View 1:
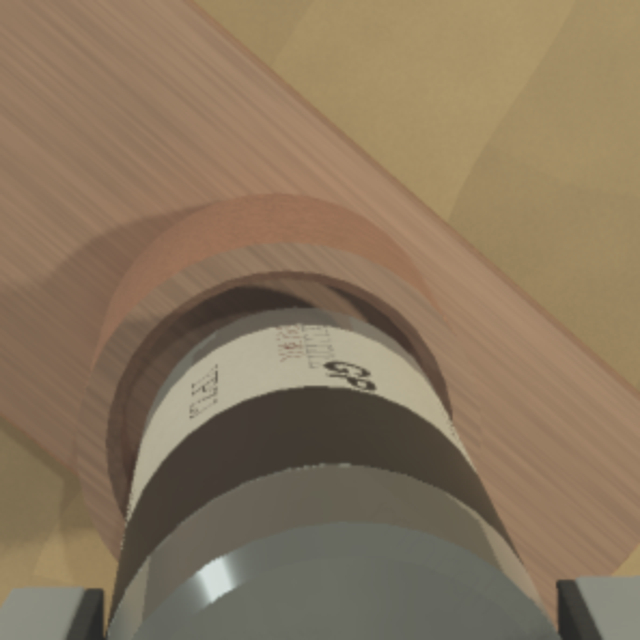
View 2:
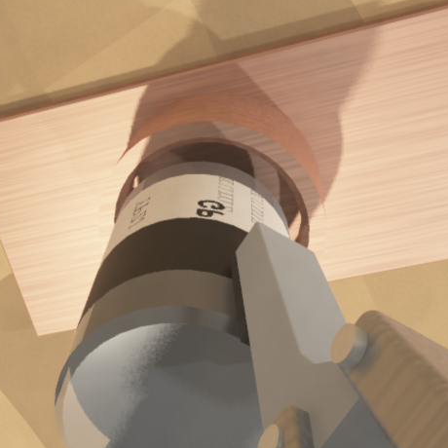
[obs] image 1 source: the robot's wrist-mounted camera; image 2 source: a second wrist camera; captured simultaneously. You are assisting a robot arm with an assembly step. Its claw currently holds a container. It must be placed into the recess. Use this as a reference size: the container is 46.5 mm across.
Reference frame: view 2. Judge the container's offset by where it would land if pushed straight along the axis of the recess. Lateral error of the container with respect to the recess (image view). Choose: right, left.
Left

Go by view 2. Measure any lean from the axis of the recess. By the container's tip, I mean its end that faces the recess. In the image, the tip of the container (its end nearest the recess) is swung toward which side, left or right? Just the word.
left

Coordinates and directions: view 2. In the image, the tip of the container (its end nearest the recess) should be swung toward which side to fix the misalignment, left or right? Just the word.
right

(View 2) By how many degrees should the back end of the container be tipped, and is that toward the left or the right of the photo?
3°, toward the left.

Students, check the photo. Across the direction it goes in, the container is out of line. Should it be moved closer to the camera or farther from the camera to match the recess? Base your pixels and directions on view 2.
Closer

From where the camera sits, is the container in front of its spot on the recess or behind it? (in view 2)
behind
